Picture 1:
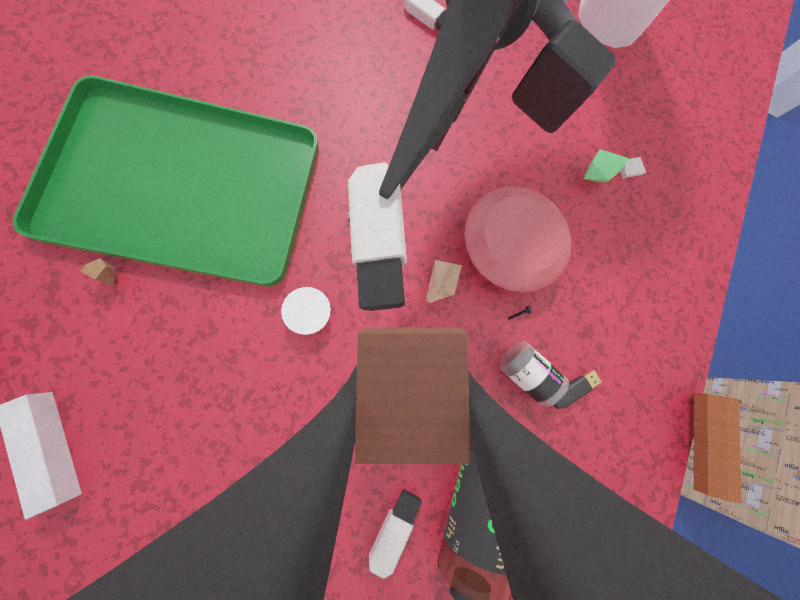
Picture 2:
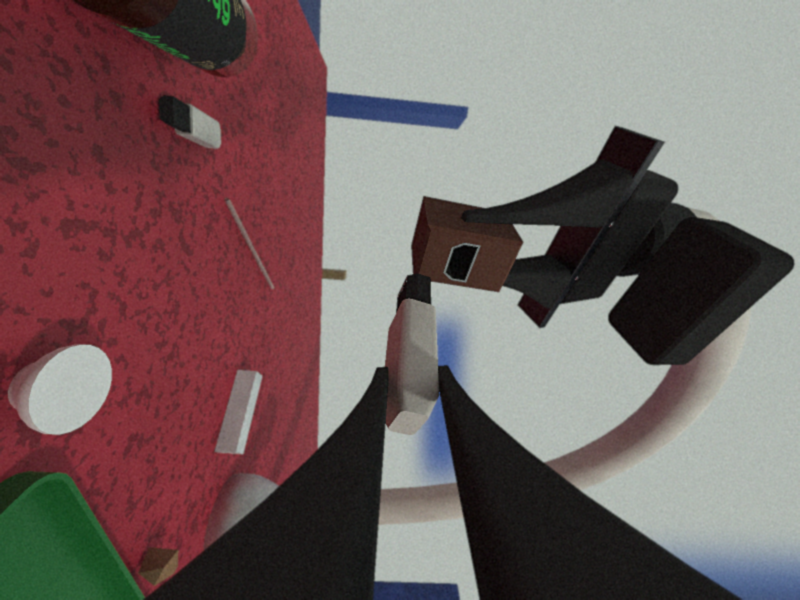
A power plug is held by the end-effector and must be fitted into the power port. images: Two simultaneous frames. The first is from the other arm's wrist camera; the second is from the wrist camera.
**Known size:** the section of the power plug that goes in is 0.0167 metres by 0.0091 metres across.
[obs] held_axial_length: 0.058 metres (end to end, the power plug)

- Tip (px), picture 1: x=383, y=307
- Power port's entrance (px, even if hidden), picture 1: x=409, y=332
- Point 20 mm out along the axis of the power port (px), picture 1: x=409, y=271
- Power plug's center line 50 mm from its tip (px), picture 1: x=374, y=188
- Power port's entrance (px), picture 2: x=460, y=262
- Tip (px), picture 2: x=412, y=288
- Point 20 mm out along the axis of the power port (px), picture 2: x=468, y=290
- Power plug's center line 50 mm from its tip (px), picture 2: x=408, y=396
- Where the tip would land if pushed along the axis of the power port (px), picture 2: x=411, y=273
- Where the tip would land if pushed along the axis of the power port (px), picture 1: x=383, y=335
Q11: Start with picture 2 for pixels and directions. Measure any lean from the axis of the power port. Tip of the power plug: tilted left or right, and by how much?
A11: Right by 4°
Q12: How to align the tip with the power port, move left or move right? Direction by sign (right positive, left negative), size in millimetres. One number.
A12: 21.5
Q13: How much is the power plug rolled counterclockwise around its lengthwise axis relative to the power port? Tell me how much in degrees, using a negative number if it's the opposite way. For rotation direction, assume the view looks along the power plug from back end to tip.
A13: -9
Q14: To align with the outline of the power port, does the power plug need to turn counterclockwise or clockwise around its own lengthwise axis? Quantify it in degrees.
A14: Counterclockwise, 9 degrees
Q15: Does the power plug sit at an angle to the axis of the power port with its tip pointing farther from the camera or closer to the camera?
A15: Closer
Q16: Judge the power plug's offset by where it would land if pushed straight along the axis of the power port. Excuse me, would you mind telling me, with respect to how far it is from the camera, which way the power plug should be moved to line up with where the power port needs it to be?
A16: Nearer the camera
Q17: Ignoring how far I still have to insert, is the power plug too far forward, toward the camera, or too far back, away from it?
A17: It's too far back.
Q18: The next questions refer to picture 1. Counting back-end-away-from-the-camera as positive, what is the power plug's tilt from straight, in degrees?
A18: 3 degrees
